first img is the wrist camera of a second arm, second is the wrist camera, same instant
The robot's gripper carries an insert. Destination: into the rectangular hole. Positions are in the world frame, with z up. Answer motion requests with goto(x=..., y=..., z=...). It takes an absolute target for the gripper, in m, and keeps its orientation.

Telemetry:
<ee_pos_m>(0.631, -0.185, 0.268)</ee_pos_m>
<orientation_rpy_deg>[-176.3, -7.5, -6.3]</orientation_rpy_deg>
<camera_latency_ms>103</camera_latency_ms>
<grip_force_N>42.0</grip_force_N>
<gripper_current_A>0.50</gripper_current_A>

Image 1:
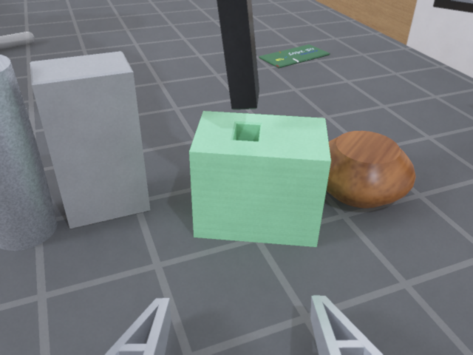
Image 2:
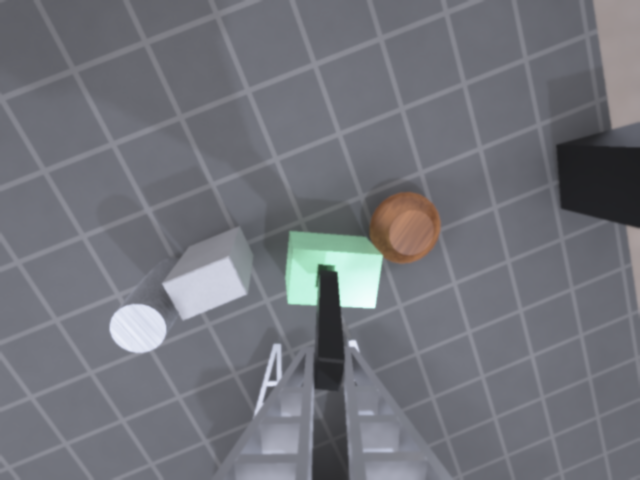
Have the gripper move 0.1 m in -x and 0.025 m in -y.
goto(x=0.531, y=-0.210, z=0.268)
